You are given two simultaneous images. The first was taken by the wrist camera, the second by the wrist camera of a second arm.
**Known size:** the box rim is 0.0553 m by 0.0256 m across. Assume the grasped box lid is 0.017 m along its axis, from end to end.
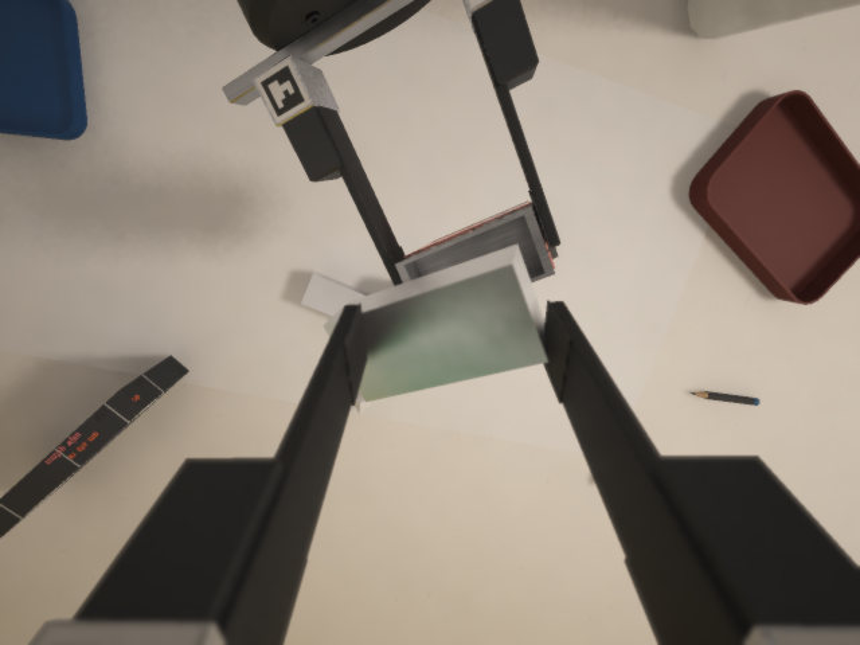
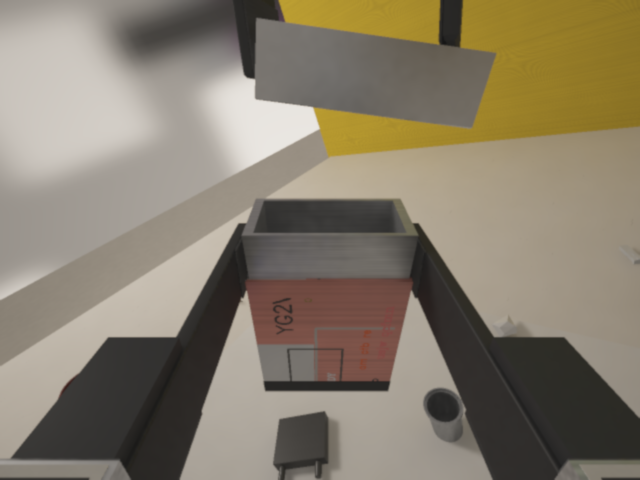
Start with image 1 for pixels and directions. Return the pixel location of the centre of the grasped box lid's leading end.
(443, 315)
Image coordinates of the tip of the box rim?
(472, 269)
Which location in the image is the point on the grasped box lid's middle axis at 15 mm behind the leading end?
(430, 338)
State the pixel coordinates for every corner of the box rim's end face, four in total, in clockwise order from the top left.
(395, 264), (531, 207), (555, 274), (420, 323)
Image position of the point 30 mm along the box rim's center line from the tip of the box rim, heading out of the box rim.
(462, 284)
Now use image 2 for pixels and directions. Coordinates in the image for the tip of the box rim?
(329, 215)
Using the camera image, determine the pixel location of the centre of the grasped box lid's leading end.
(359, 111)
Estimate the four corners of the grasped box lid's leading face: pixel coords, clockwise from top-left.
(254, 99), (271, 97), (437, 119), (471, 128)
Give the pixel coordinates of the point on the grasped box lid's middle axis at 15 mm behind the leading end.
(368, 53)
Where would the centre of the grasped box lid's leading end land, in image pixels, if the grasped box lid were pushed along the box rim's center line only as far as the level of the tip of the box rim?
(352, 206)
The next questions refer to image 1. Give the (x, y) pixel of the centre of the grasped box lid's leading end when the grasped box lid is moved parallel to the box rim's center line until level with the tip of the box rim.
(457, 293)
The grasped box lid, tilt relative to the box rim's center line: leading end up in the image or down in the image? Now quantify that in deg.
Up, 10 deg
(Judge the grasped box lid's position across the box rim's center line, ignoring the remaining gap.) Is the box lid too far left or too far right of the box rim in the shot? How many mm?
Left, 5.5 mm
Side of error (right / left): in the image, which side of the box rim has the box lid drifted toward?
Left
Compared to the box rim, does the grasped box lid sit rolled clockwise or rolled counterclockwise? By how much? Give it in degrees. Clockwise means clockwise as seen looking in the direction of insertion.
Clockwise, 2 deg
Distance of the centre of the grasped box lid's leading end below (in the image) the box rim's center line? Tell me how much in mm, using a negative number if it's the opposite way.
9.6
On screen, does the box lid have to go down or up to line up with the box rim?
Up
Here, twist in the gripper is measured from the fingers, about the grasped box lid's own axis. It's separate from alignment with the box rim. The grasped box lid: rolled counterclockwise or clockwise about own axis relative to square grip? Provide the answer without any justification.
Counterclockwise
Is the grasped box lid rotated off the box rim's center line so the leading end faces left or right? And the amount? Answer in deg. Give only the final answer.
Right, 3 deg
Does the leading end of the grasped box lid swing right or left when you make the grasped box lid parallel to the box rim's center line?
Left
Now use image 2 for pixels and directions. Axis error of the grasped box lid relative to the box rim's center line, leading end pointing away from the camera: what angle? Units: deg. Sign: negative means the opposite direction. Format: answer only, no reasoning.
-8
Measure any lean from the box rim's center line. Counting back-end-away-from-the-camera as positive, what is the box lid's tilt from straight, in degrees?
8 degrees
